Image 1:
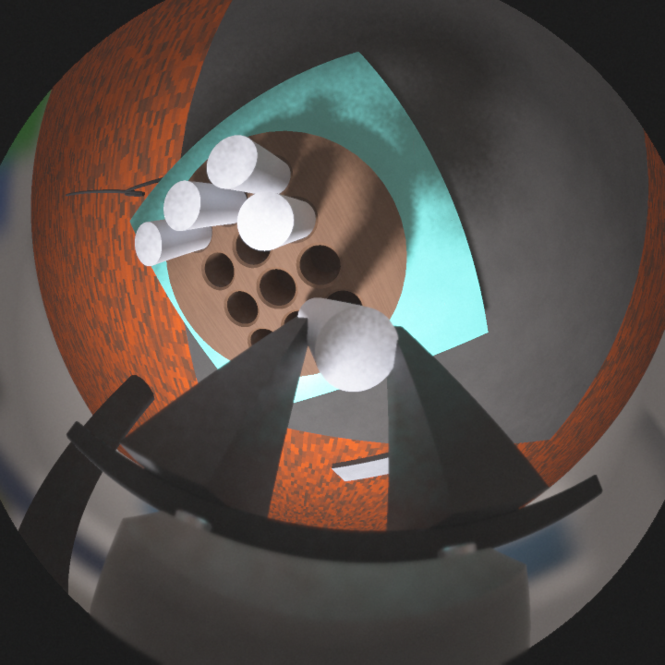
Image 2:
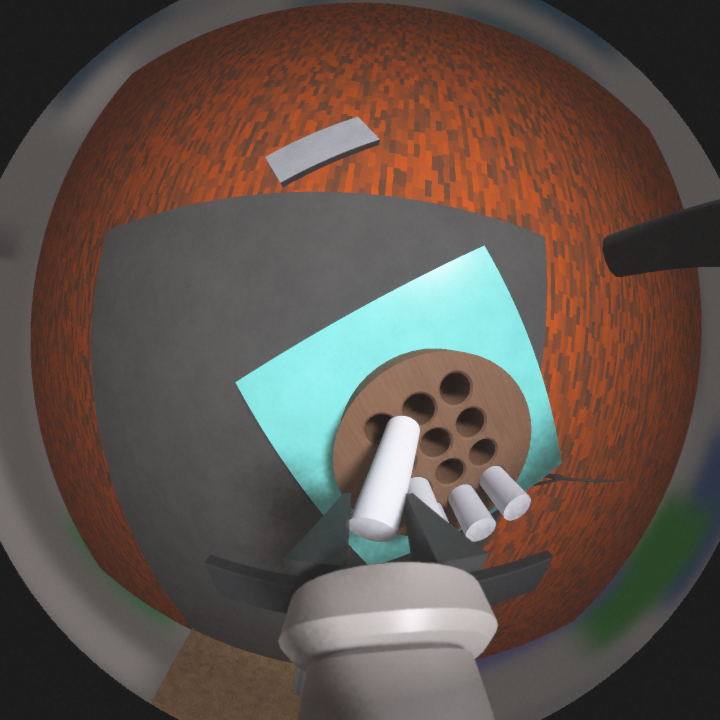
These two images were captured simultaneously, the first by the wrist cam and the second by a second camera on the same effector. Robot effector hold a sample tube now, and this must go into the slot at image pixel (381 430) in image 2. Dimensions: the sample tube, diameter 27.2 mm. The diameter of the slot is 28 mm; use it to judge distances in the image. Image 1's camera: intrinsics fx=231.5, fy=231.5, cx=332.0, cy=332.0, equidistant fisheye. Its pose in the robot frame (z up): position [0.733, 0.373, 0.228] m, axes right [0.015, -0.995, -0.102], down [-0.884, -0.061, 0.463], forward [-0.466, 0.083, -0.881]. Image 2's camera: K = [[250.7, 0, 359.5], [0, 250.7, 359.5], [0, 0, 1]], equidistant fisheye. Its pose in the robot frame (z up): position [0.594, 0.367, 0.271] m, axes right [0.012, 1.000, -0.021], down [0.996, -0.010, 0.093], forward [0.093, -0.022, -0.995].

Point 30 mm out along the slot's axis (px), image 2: [383, 445]
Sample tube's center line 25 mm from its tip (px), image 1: [323, 321]
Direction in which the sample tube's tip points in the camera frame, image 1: [-0.20, -0.17, 0.96]
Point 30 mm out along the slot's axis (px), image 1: [340, 329]
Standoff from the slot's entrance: 6.2 mm
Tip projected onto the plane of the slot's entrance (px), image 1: [318, 313]
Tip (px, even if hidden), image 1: [317, 317]
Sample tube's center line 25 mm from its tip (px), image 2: [397, 449]

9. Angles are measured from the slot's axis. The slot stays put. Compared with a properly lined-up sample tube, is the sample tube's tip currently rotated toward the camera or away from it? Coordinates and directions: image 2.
The tip is rotated 13° toward the camera.
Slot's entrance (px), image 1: [343, 310]
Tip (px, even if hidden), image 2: [403, 428]
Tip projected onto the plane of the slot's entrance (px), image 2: [402, 426]

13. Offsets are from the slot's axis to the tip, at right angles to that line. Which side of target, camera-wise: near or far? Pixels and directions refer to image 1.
Far.

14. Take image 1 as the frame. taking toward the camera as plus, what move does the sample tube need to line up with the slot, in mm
+7.7 mm
